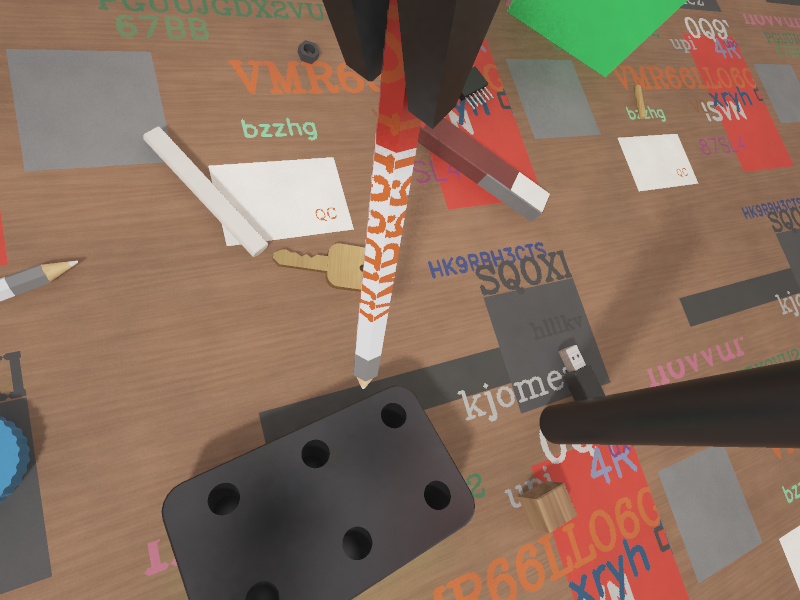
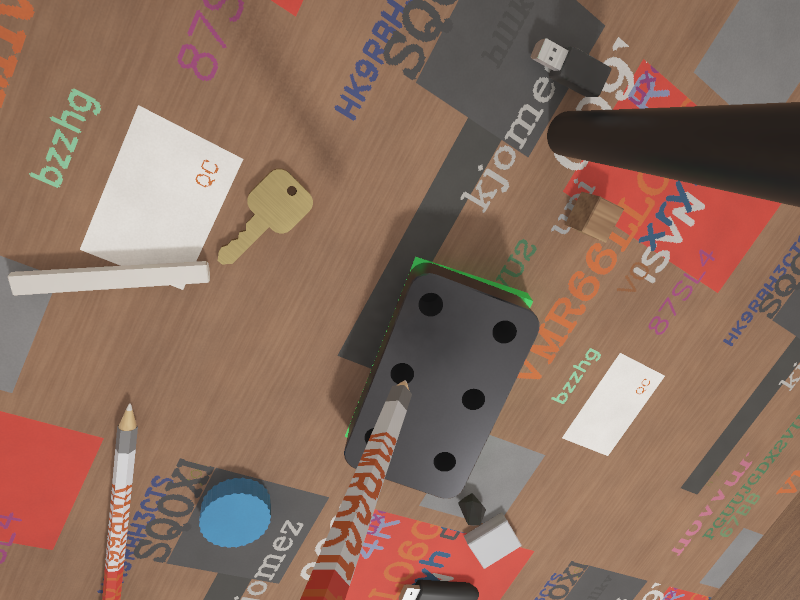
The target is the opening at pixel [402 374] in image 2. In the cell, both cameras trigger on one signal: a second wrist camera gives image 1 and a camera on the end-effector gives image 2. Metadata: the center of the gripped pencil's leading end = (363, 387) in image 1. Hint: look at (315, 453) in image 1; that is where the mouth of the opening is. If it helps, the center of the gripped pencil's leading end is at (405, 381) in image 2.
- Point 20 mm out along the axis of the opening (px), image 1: (320, 437)
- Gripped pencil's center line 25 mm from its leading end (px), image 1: (368, 344)
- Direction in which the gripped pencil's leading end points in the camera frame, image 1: [-0.12, 0.62, 0.78]
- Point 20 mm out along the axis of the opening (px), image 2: (401, 394)
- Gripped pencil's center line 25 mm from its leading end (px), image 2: (392, 414)
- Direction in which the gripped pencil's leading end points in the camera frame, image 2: [0.16, -0.24, 0.96]
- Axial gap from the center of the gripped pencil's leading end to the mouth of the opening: 40.6 mm
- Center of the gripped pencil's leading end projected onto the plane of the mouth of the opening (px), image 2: (405, 341)
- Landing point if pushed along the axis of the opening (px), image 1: (345, 427)
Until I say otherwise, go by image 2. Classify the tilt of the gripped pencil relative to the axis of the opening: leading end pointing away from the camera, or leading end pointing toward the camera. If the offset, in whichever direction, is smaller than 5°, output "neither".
neither
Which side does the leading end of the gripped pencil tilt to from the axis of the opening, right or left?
Right
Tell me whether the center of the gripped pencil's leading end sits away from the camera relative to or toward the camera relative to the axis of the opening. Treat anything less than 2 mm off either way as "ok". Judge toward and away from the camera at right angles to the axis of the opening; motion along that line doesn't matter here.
Toward
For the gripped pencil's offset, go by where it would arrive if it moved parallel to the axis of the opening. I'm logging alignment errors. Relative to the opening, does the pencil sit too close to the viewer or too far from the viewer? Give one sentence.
It sits too close to the viewer.
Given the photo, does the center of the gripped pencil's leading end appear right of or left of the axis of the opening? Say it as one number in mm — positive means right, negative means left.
1.2
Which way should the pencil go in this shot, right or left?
It should go left.
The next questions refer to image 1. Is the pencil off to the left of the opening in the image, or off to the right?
It's off to the right.
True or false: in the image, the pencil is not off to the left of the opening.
True
